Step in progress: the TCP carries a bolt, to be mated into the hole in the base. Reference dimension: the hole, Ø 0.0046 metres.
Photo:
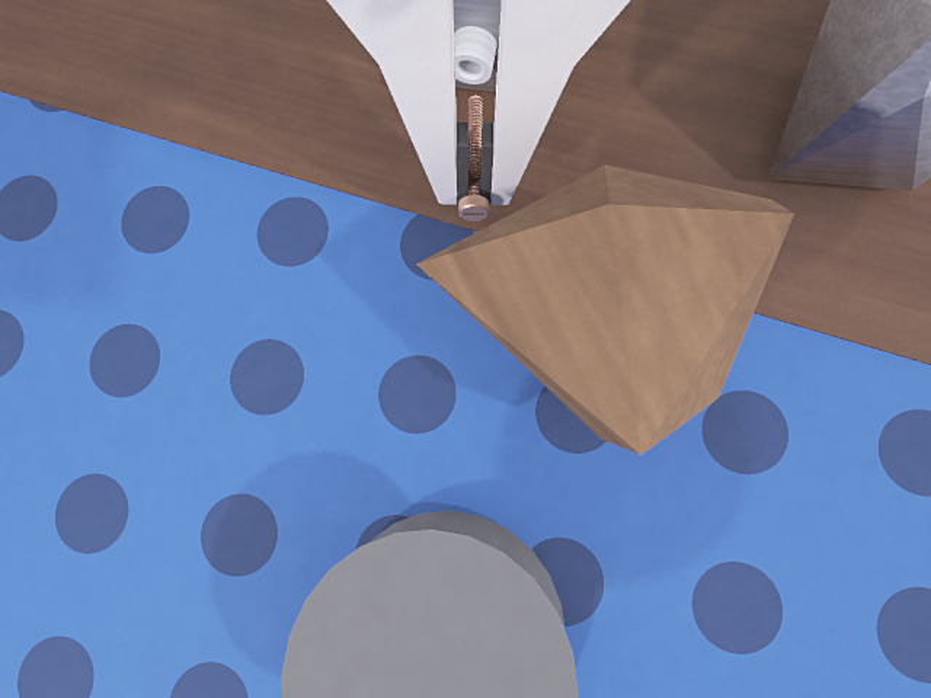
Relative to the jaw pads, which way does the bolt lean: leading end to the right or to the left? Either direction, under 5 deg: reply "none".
none

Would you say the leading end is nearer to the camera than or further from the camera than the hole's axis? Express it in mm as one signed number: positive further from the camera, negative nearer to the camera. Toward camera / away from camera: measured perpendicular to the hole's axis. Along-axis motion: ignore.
4.5

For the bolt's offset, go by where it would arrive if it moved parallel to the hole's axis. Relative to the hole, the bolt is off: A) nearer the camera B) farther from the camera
B

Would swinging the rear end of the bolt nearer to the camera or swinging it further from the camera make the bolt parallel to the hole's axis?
Further

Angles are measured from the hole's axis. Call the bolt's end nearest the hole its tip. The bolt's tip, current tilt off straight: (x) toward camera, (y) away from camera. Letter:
y

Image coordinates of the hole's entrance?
[469, 70]

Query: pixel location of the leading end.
[475, 100]

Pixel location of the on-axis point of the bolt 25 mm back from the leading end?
[473, 208]

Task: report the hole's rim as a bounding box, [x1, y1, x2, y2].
[457, 62, 481, 77]

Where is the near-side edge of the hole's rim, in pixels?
[470, 62]

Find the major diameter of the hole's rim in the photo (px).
24 px

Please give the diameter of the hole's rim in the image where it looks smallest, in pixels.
14 px

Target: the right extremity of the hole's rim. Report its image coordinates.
[480, 72]

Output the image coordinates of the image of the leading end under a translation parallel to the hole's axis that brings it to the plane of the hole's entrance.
[478, 86]
